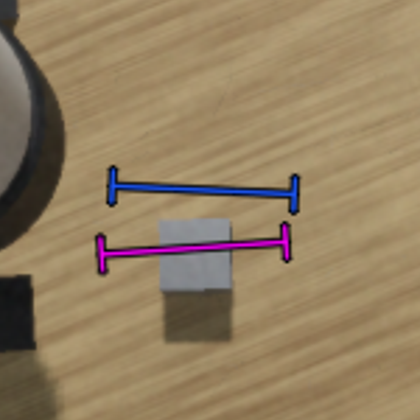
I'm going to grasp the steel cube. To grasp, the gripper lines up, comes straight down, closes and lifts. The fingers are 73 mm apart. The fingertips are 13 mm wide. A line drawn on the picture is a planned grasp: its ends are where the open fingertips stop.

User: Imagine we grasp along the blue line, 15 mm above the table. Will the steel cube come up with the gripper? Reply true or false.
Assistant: false
